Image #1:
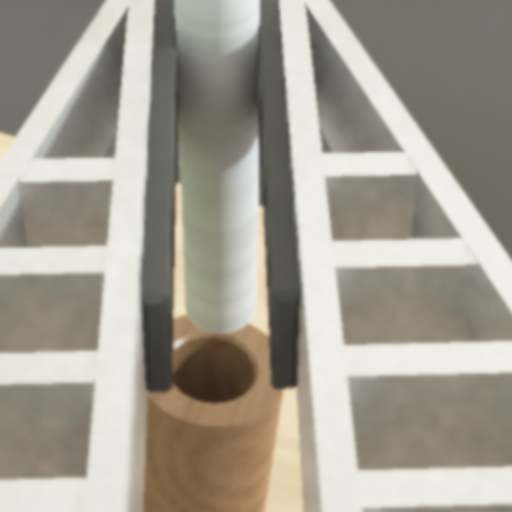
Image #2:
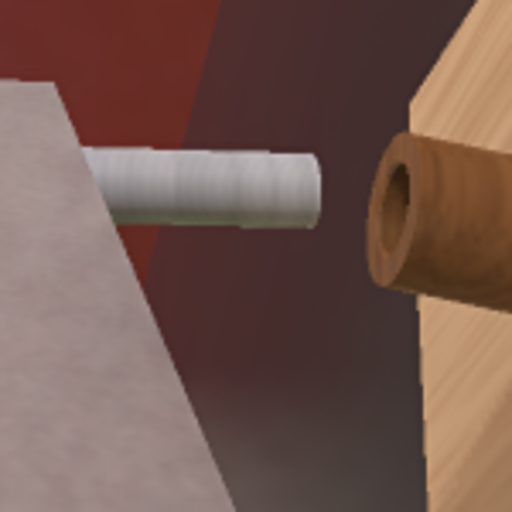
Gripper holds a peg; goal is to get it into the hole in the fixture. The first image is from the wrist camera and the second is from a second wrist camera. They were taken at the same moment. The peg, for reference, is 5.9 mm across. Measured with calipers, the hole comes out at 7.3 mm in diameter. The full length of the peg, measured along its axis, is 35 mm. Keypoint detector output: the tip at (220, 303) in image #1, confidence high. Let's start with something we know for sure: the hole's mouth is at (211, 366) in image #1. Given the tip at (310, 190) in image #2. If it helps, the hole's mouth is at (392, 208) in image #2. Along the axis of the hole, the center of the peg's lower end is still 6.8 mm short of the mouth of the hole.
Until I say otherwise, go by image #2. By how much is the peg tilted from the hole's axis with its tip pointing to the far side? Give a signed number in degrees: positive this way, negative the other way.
2
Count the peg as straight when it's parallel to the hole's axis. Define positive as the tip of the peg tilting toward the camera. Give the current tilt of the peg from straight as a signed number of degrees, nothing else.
-2
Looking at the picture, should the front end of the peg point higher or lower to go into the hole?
lower
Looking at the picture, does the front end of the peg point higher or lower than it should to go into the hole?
higher
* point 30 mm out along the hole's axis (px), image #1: (251, 60)
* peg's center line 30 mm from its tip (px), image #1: (217, 15)
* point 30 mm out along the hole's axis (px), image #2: (29, 130)
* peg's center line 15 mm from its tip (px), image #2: (126, 185)
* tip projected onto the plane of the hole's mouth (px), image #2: (392, 208)
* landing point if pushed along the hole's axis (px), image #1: (212, 367)
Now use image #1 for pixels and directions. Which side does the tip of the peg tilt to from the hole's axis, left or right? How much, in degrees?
right, 6 degrees
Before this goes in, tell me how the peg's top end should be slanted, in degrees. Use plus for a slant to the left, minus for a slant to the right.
-6°
